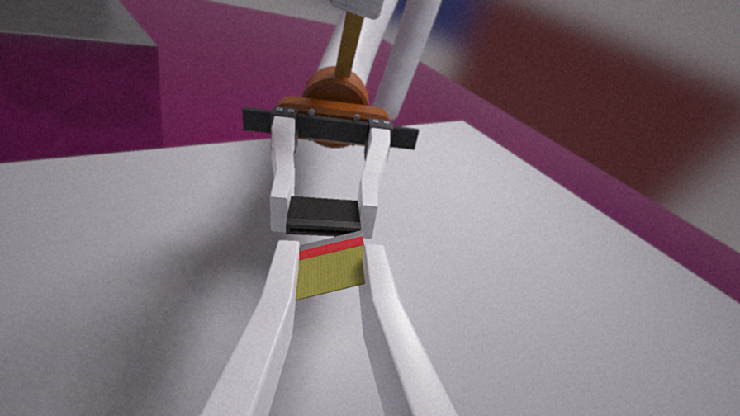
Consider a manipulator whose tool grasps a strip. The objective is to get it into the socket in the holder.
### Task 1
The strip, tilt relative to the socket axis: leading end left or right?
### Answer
left
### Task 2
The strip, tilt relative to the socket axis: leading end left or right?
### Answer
left
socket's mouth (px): [323, 231]
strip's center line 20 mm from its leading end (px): [330, 270]
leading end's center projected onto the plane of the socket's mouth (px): [328, 227]
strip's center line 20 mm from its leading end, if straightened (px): [328, 272]
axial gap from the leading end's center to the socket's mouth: 8.5 mm
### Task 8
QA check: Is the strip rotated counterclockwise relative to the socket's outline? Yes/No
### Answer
Yes
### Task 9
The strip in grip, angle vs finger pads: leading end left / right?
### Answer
left
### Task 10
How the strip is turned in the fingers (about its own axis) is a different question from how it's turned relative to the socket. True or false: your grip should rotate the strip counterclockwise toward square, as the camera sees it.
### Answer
False
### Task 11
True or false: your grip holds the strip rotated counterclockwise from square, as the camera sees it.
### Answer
True
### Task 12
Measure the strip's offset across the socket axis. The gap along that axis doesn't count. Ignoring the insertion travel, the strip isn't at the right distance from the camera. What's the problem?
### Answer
It's too close to the camera.
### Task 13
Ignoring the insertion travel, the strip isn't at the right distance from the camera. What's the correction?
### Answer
Move it farther from the camera.
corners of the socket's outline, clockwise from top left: [290, 228], [356, 231], [356, 235], [290, 231]
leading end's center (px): [328, 239]
